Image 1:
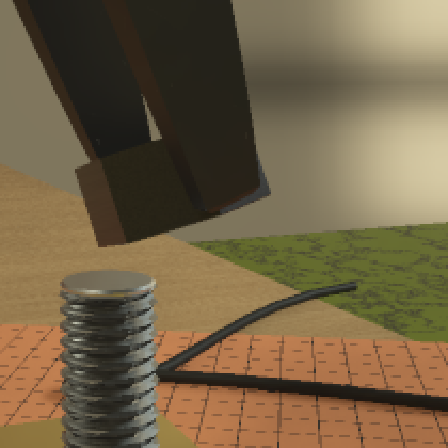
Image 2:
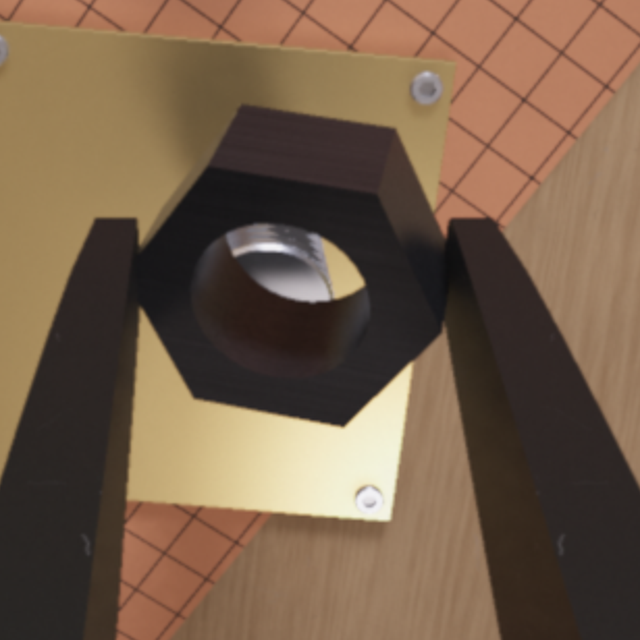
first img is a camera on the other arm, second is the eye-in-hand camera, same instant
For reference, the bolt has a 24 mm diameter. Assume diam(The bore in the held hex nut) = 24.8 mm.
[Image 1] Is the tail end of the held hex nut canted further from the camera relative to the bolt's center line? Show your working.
If it were straight, the held hex nut would be seen about 81° from end-on
It's seen about 87° from end-on
Its tail end leans 87 - 81 = 6° further from the camera, so its leading end points nearer to the camera
=> yes
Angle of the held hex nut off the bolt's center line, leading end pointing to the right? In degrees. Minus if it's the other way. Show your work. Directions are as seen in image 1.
Leading end at x=183, y=221
20 mm back along its center line: x=158, y=143
If it were straight, that would be at x=182, y=139
The difference has a component of 24.2 px to the left
At about 4.1 px/mm, that's 24.2 / 4.1 = 5.9 mm
Its tail end leans asin(5.9 / 20) = 17° that way, so its leading end points to the right
=> 17
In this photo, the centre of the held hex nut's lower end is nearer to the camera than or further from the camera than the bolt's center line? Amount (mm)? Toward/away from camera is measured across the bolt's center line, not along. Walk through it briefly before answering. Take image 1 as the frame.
Image 1: leading end at x=183, y=221, bolt at x=107, y=279
Image 2: leading end at x=305, y=231, bolt at x=265, y=311
Let g be the gap along the axis, d the offset away from image 1's camera, and s the offset to the right in image 1
s ≈ 18.6 mm
In image 1 it looks 13.6 mm out along the axis: 0.98 g + 0.22 d - 0.01 s = 13.6
In image 2 it looks 7.0 mm across the axis (right is positive): -0.85 d + 0.52 s = 7.0
Solving: g = 13.4 mm, d = 3.1 mm
=> 3.1 mm further
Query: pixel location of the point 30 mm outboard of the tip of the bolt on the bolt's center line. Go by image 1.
x=105, y=155
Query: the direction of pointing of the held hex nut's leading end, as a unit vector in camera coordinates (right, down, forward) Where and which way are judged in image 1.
[0.30, 0.94, -0.13]
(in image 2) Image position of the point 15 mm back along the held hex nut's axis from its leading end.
x=286, y=283
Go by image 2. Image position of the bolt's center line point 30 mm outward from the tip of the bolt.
x=271, y=387
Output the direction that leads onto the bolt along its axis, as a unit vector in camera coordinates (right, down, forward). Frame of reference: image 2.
[0.00, -0.31, 0.95]
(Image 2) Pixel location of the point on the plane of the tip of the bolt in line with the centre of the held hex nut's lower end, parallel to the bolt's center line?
x=300, y=206
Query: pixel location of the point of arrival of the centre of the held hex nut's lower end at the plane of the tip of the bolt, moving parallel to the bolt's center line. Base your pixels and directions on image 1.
x=184, y=276
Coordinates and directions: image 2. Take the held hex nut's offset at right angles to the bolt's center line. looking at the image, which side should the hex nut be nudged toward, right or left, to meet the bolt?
left
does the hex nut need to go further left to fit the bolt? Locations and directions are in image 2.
yes
